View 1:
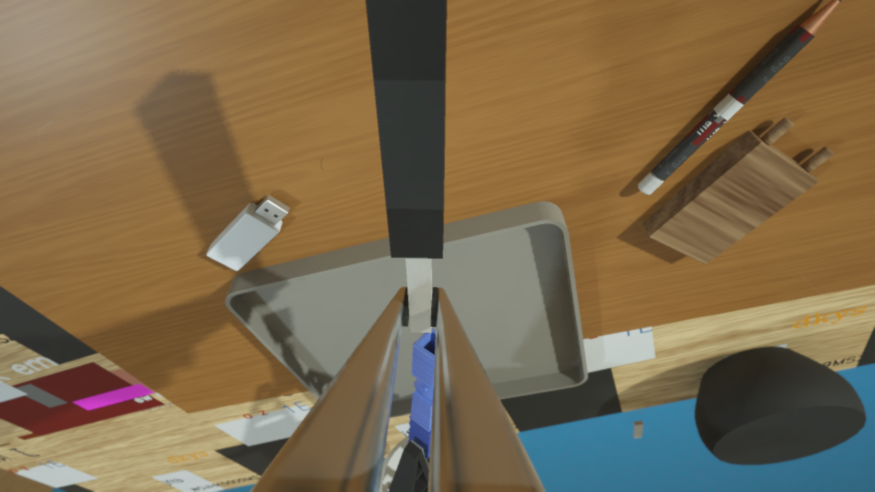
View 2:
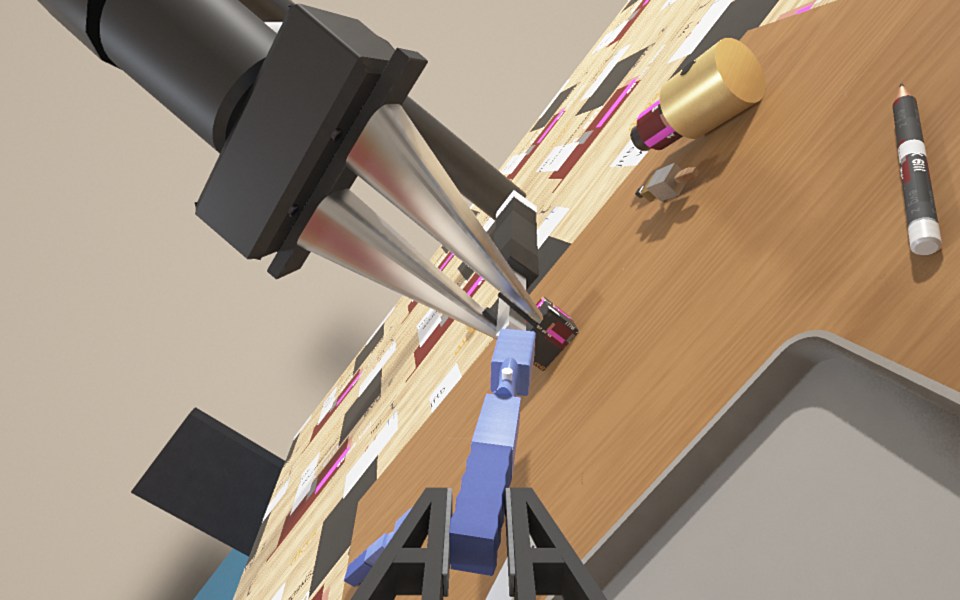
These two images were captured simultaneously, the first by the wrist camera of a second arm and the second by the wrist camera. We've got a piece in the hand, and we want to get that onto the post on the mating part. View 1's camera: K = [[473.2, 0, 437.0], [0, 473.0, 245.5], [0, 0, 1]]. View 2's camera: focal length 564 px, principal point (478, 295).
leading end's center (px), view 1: (433, 343)
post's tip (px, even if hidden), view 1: (421, 325)
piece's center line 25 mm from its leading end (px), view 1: (429, 379)
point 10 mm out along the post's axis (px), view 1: (422, 340)
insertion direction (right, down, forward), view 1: [0.00, -0.71, -0.71]
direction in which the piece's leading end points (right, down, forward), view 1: [0.06, -0.76, -0.65]
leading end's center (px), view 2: (517, 344)
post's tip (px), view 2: (510, 334)
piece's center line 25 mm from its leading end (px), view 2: (507, 390)
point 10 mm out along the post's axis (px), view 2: (510, 350)
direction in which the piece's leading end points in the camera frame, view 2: [0.18, -0.47, 0.87]
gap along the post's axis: 11.7 mm
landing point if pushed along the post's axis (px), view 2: (517, 326)
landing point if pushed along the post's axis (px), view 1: (433, 325)
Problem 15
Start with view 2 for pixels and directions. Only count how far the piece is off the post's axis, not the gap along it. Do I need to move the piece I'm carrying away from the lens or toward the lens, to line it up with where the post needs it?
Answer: I need to move it away from the lens.
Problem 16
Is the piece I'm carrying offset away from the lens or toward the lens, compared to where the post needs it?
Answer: It's offset toward the lens.
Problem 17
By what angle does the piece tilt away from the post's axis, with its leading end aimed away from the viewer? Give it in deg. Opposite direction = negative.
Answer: 0
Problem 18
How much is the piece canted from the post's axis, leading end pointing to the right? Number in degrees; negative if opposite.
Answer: 6
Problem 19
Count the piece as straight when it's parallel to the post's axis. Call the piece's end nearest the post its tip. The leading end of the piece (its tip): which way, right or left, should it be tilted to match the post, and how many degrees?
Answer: Left, 6°
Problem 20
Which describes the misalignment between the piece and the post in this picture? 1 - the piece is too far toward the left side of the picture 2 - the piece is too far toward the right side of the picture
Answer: 2
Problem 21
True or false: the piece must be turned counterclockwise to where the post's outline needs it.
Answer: False
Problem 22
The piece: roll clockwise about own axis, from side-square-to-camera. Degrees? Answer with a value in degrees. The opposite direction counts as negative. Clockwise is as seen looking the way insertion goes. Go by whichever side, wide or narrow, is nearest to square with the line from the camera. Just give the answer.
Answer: -8
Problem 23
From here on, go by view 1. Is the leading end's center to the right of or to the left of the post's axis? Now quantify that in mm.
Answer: right, 4.3 mm
